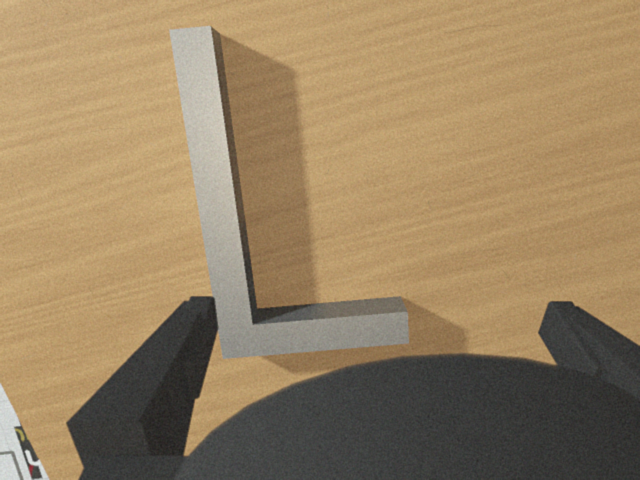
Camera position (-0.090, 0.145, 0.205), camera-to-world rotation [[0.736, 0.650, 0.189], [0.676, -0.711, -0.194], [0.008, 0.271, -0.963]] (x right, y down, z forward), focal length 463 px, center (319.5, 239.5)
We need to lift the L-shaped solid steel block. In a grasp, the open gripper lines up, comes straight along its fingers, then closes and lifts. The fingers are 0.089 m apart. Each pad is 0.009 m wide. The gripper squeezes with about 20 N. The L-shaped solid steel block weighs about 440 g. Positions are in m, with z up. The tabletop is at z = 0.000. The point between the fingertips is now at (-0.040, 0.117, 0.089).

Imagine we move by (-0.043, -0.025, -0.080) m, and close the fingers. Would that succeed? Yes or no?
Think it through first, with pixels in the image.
Open fingertips: (140, 212) and (346, 215)
Their height above the table: 0.009 m
Way in: clear.
The fingers overlap it by 0.010 m from their tips.
Width at the pads: 0.015 m
Once gripped, the pads press on it head-on.
Weight: about 440 g
Center of mass: (259, 246)
The pads can hold that.
Answer: Yes

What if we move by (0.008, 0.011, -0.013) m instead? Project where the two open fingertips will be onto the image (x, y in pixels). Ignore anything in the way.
(270, 287) and (567, 291)

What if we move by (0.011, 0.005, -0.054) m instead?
(275, 261) and (504, 264)

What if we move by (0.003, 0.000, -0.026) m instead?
(241, 285) and (511, 289)

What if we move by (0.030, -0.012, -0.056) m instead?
(282, 320) and (501, 323)
